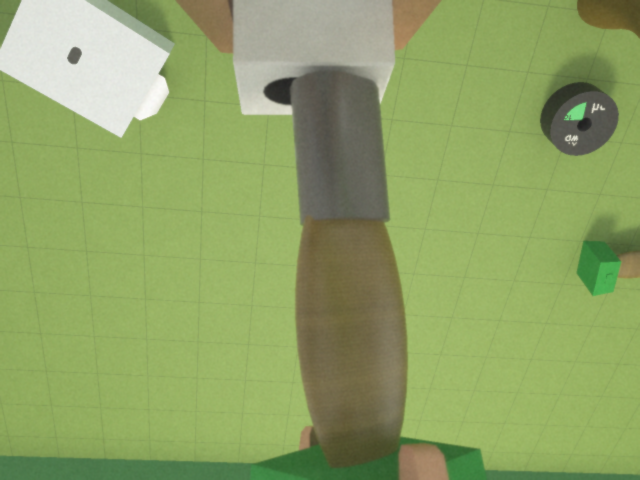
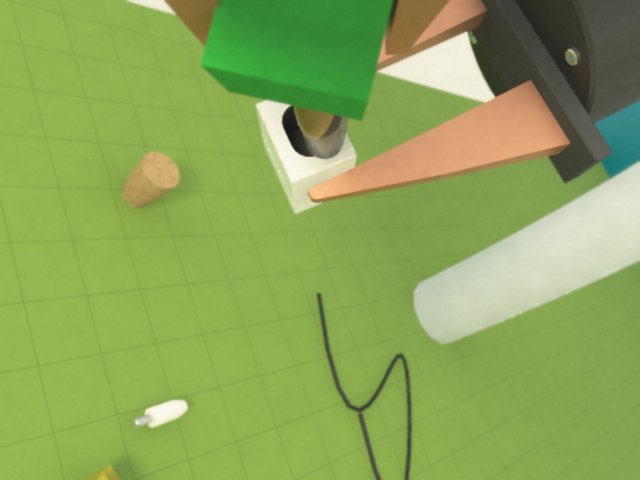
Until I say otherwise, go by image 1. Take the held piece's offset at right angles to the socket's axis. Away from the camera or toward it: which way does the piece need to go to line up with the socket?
away

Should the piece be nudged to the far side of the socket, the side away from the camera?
Yes

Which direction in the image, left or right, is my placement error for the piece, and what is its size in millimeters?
Right, 4.0 mm

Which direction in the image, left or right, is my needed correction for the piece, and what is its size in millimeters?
Left, 4.0 mm

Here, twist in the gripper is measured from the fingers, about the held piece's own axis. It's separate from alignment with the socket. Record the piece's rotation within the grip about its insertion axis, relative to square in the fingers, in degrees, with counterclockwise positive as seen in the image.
-15°

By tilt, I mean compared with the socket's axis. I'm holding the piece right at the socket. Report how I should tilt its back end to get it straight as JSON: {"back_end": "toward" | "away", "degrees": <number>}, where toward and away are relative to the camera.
{"back_end": "toward", "degrees": 6}

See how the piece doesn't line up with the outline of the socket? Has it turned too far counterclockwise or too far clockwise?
clockwise

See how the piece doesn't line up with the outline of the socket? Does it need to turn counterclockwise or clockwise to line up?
counterclockwise

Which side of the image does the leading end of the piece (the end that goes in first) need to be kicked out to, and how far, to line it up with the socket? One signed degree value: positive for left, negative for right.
-3°
